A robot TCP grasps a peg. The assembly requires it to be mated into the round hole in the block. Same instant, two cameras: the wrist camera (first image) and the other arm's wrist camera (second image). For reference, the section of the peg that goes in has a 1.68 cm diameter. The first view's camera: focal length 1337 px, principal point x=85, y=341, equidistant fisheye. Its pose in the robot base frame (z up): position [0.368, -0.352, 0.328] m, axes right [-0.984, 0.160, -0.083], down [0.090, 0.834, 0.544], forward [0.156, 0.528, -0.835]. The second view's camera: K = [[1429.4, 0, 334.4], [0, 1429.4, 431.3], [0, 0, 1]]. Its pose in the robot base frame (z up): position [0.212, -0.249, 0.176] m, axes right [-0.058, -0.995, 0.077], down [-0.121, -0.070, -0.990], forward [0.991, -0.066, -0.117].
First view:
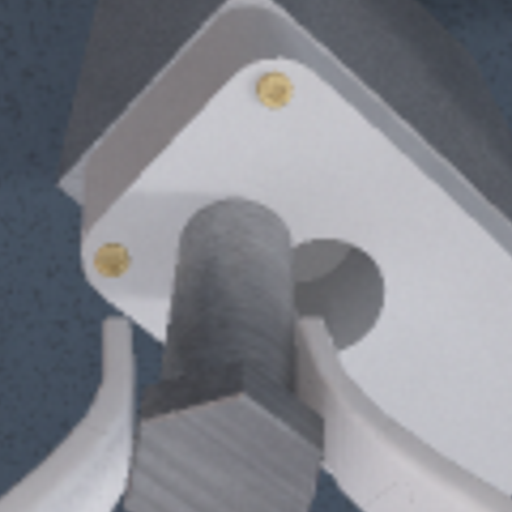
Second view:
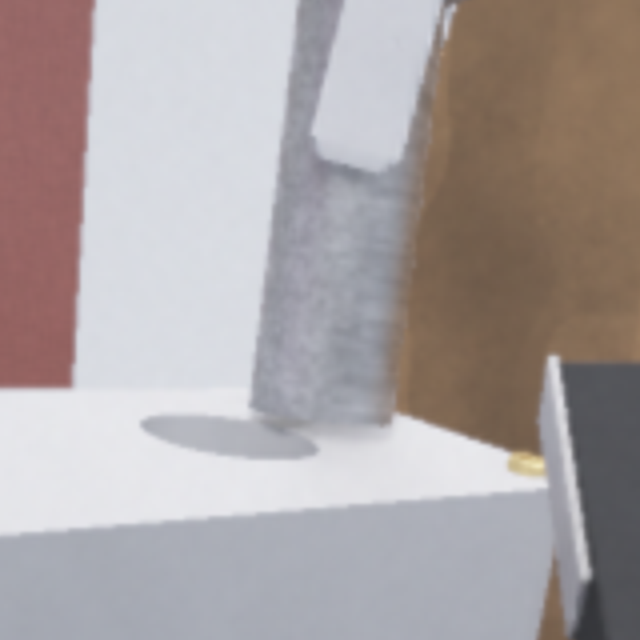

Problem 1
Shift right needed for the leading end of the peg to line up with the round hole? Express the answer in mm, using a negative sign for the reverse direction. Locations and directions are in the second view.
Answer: -9.6
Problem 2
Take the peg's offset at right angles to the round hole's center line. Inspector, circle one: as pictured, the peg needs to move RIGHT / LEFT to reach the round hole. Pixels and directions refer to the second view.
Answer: Left
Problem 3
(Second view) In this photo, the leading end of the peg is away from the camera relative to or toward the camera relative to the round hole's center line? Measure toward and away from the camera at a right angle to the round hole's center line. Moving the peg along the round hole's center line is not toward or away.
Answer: Away
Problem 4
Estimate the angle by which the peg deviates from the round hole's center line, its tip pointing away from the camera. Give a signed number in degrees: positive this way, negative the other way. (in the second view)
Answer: -7
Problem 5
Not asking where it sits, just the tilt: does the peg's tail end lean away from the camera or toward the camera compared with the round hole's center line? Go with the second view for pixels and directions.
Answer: Away
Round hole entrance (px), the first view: x=321, y=298
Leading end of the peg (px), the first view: x=236, y=251
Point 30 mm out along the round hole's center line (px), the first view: x=356, y=399
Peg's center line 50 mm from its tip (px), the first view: x=224, y=449
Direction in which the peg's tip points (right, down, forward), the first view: [0.12, -0.50, 0.85]
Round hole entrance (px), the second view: x=229, y=436
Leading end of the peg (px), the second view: x=320, y=416
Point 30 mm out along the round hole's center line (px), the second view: x=272, y=154
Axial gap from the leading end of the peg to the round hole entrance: 1.2 mm
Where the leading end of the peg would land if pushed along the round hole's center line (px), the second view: x=318, y=426
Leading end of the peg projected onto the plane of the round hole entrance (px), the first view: x=235, y=247
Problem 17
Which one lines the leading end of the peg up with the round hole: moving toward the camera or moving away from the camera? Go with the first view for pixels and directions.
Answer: Away
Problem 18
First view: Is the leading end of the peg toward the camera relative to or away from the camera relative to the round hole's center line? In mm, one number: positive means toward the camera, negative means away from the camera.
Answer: 11.9
